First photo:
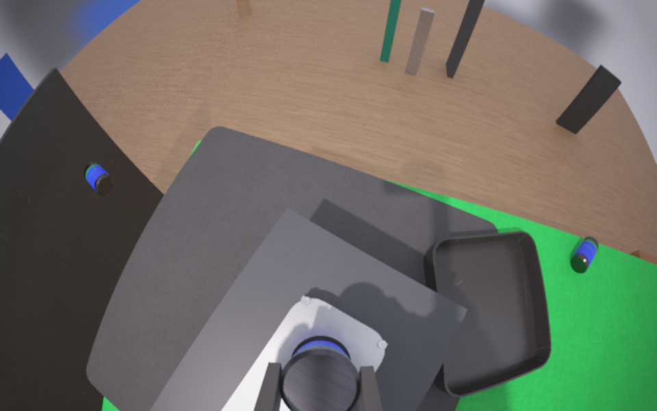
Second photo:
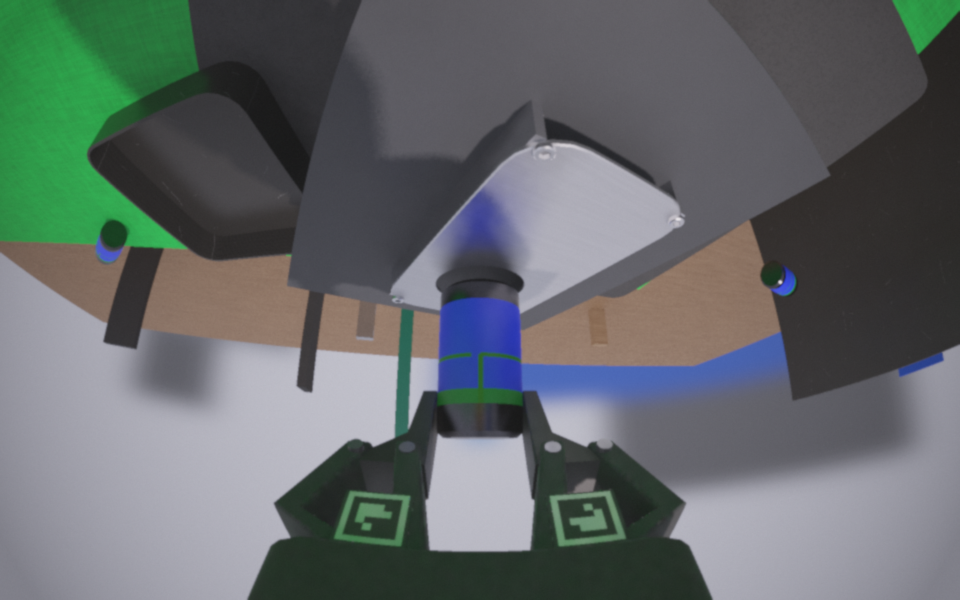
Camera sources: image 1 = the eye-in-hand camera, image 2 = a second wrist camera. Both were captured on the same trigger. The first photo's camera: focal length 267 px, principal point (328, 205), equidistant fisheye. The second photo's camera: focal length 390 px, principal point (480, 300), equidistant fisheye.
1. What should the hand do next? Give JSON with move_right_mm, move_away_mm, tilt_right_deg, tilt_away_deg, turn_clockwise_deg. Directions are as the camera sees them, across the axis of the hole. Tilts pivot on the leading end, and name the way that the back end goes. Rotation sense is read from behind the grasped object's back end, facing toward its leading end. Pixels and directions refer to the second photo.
{"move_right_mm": 0.0, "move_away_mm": 0.0, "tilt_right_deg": 0, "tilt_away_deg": 0, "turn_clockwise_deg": 0}
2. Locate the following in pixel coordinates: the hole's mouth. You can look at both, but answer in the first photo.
(320, 364)
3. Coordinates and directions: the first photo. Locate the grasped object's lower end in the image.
(320, 365)
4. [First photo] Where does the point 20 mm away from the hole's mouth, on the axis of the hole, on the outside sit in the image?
(320, 370)
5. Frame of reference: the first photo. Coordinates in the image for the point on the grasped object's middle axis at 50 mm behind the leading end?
(320, 385)
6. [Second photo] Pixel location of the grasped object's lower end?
(480, 292)
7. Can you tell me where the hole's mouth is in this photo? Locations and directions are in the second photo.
(480, 285)
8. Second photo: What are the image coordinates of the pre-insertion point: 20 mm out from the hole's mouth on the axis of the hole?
(480, 335)
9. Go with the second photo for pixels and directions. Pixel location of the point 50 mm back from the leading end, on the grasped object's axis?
(480, 424)
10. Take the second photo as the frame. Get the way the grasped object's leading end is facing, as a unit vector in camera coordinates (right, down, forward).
[0.00, -0.93, 0.37]
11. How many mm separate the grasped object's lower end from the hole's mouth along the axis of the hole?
3.0 mm
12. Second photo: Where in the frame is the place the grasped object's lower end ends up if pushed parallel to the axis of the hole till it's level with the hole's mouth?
(480, 285)
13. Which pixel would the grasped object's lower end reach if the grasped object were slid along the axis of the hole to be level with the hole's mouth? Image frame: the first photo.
(320, 364)
